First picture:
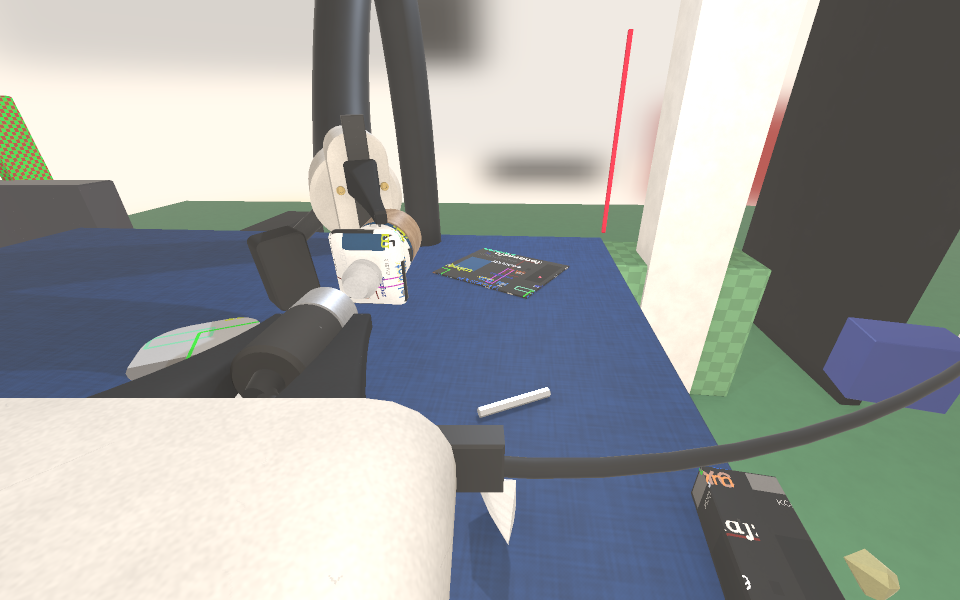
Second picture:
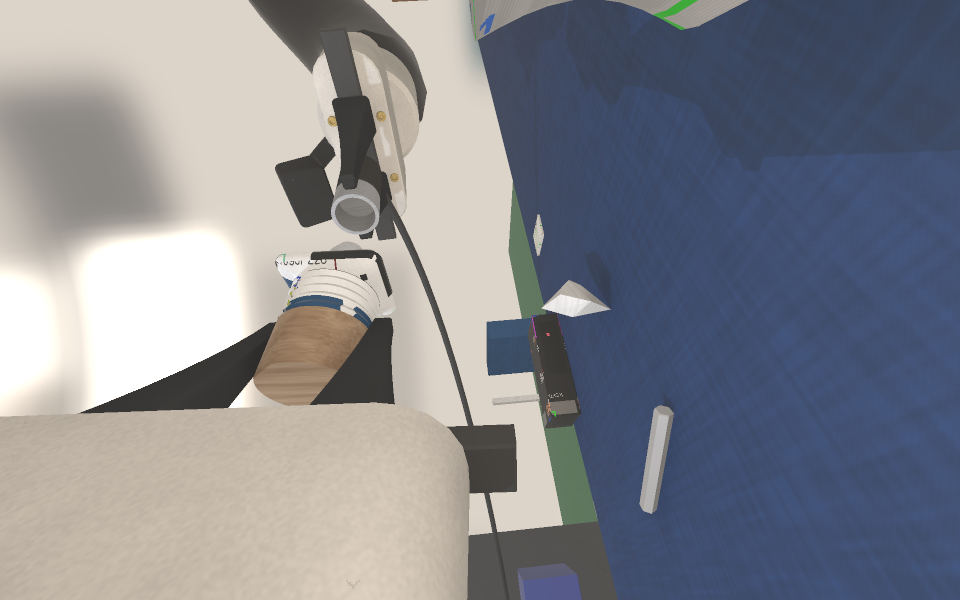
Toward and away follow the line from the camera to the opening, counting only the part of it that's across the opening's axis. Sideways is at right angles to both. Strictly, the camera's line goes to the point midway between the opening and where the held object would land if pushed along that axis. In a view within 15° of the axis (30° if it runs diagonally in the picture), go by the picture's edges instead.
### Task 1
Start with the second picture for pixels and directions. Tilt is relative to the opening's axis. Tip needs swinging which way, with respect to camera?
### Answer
Away from the camera.
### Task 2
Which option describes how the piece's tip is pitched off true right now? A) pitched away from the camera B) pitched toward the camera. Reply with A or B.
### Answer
B
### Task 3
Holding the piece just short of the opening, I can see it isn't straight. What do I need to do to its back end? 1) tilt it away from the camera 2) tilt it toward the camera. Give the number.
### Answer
2
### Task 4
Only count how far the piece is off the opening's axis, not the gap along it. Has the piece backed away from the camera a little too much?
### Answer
Yes
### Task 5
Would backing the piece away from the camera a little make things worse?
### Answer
Yes
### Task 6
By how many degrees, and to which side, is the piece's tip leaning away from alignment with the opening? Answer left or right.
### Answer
6 degrees, right
